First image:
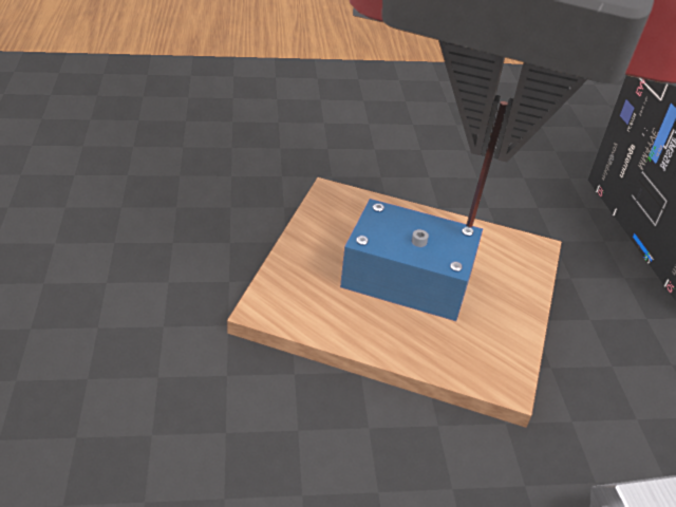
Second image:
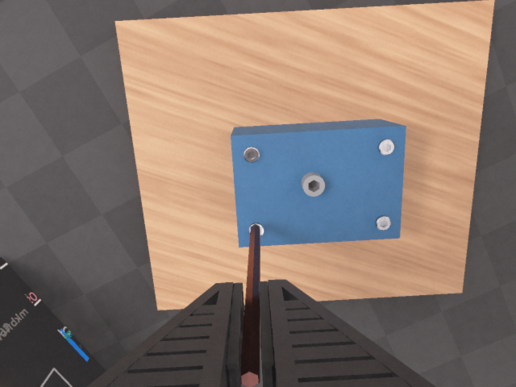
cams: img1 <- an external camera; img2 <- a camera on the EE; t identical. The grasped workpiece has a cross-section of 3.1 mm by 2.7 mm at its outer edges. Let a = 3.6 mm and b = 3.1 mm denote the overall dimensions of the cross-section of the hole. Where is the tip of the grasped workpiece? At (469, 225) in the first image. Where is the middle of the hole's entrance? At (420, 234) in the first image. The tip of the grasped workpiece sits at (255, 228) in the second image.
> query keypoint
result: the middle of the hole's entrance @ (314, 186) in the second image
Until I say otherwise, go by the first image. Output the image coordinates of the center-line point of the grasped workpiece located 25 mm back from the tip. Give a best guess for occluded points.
(483, 175)

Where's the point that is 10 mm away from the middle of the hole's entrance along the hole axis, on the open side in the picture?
(424, 214)

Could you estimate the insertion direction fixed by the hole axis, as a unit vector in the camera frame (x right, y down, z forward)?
[-0.07, 0.75, 0.66]

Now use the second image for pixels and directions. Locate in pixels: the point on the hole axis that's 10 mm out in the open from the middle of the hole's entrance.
(320, 196)

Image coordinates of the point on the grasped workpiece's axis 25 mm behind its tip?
(253, 271)

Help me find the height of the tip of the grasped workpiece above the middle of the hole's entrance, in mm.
2

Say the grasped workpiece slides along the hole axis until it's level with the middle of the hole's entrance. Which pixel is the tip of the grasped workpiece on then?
(255, 226)

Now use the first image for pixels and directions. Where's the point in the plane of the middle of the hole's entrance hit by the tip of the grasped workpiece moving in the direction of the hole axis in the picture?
(468, 229)

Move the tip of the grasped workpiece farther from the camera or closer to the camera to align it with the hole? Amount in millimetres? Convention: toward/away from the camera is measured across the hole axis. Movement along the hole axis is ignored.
10 mm closer

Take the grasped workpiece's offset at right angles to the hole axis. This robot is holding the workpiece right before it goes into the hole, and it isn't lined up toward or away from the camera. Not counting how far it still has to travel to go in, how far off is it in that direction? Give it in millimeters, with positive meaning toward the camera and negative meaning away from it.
-10 mm

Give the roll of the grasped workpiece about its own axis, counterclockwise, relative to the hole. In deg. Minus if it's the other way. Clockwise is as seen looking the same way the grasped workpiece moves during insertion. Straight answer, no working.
0
